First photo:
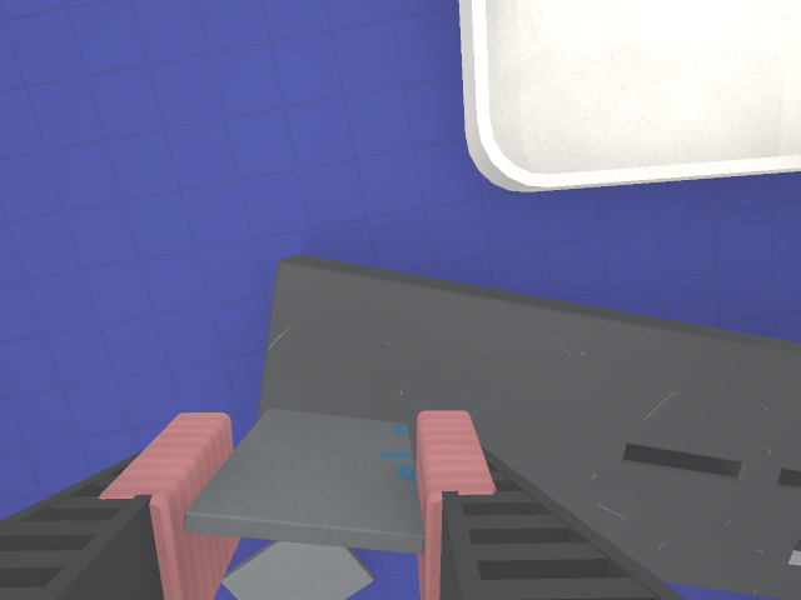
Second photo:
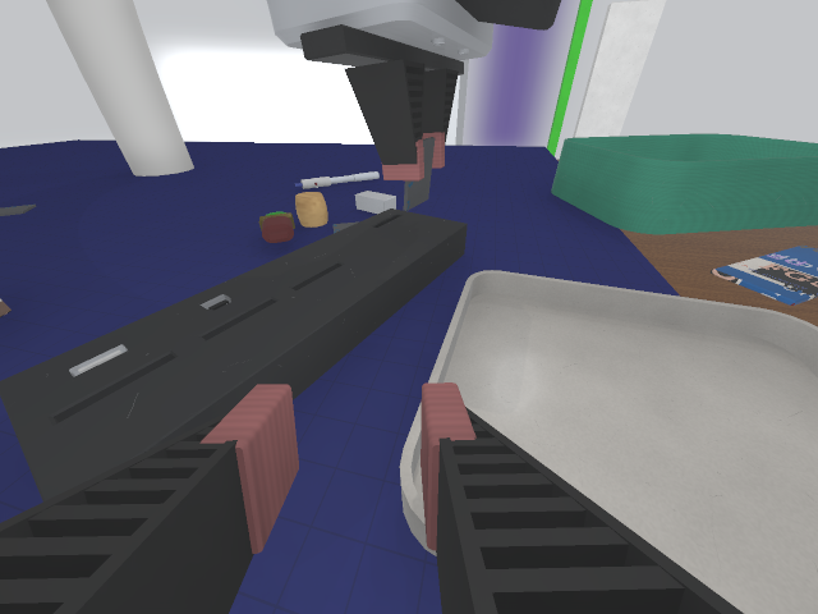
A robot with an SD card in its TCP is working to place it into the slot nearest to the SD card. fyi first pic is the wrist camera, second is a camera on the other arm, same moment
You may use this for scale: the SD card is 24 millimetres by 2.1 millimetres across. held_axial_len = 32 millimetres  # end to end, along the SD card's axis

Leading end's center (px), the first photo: (337, 421)
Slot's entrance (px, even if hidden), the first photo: (347, 480)
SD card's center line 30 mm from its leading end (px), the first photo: (309, 522)
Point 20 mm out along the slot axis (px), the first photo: (334, 553)
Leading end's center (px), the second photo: (416, 204)
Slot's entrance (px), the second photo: (388, 220)
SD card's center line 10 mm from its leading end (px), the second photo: (418, 186)
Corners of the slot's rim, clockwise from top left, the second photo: (372, 226), (398, 213), (402, 214), (376, 227)
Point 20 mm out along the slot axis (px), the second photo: (386, 185)
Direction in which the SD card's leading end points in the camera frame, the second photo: [-0.07, 0.77, 0.63]
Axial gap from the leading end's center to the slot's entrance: 1.10 cm
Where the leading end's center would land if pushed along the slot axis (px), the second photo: (416, 224)
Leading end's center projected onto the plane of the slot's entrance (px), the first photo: (344, 396)
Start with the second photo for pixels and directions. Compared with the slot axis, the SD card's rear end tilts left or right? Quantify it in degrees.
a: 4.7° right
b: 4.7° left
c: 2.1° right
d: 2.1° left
a
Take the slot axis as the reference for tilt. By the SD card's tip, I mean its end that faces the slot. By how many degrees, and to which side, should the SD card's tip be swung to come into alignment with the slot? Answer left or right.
4.7 degrees, right
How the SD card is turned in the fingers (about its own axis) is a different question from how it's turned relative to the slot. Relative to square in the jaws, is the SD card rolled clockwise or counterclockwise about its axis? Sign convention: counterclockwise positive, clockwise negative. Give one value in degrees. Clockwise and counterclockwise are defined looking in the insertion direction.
-7.7
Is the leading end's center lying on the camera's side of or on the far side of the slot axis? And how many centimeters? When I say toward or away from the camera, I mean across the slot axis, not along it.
Camera's side, 0.78 cm
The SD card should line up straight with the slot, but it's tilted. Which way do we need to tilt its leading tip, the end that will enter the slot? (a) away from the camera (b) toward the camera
b
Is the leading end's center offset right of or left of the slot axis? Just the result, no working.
Right
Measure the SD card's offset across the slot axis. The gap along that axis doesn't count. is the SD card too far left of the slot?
no
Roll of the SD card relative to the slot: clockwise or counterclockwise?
Counterclockwise
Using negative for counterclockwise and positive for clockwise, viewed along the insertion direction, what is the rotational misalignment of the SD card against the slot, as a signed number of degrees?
-2.4°
